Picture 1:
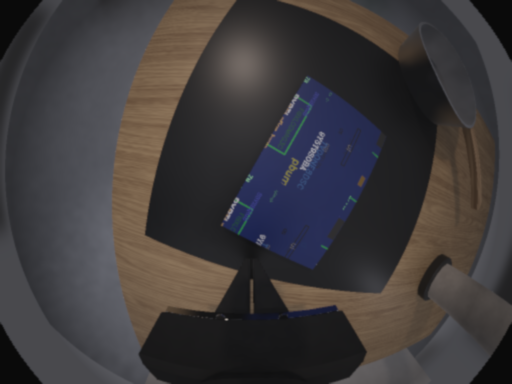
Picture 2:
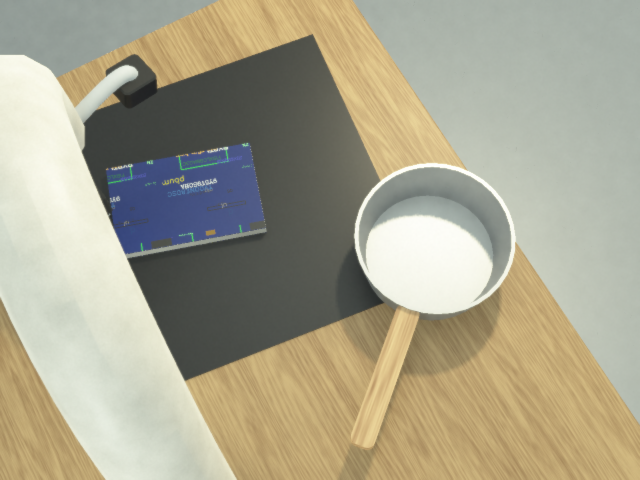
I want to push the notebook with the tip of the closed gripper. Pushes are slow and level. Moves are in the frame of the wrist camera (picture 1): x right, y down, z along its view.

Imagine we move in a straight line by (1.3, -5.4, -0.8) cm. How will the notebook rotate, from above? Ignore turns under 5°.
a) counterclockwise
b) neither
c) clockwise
c
